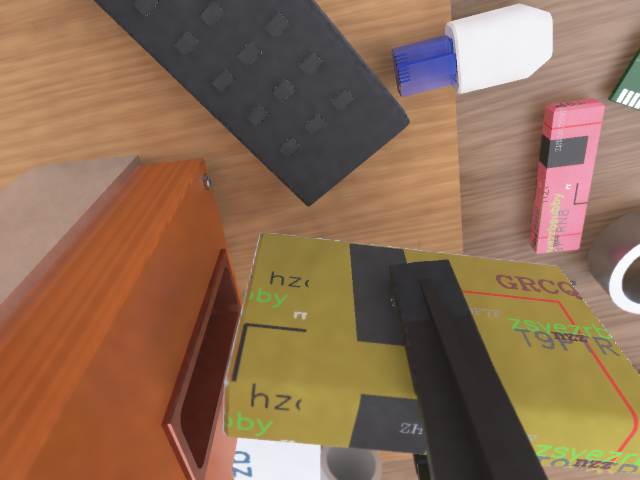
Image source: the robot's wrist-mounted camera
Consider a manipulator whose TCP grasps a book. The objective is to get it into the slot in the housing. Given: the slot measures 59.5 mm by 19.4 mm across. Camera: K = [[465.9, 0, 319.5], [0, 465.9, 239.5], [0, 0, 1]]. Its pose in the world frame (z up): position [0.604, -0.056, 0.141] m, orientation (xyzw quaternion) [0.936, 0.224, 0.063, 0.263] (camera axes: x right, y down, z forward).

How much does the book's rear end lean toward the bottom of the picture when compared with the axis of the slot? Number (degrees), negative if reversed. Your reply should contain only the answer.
+11
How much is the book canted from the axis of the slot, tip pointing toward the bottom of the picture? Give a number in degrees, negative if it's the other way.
-11
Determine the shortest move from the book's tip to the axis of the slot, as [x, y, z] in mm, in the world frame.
[8.1, -12.1, -4.1]
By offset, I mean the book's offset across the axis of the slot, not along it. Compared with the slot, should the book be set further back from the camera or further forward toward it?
Further back
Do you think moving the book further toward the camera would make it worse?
Yes
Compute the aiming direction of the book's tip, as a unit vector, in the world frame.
[-0.94, -0.34, -0.01]
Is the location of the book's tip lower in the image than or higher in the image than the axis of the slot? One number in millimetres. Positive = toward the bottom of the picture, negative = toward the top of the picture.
-8.2
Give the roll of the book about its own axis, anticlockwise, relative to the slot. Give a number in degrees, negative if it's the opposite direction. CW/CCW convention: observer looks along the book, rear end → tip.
0
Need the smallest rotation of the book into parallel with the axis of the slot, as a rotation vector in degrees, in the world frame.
[0, 1, 14]
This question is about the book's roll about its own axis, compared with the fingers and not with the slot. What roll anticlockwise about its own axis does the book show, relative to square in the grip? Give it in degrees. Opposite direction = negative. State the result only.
0
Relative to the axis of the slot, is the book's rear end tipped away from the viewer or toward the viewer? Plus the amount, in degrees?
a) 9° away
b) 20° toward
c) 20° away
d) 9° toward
a
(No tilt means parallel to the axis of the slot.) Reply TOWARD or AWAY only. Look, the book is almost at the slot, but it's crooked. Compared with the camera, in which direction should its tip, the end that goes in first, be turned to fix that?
AWAY
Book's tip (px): (244, 316)
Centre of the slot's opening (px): (215, 351)
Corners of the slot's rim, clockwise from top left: (226, 261), (239, 308), (201, 475), (177, 421)
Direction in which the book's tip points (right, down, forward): [-0.99, -0.11, -0.06]
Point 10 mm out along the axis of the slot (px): (251, 348)
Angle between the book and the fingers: 89°
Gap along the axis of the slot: 11.6 mm
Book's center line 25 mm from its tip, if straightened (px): (344, 307)
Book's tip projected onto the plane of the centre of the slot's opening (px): (199, 321)
